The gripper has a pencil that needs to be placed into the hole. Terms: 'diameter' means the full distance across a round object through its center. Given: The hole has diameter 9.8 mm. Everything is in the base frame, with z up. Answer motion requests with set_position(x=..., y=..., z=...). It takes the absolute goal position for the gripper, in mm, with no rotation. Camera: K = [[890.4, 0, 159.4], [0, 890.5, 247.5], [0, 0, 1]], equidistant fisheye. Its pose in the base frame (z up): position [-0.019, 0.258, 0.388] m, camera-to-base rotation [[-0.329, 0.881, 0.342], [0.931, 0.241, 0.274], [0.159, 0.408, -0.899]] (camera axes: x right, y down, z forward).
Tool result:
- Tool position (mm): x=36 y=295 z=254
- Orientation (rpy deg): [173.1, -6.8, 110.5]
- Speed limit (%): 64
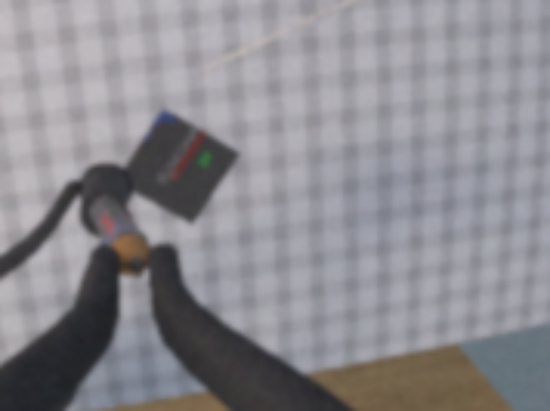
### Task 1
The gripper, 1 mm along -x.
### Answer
set_position(x=35, y=295, z=254)
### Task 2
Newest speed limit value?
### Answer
64%
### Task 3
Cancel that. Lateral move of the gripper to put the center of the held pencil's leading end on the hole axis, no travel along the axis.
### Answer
set_position(x=39, y=295, z=254)
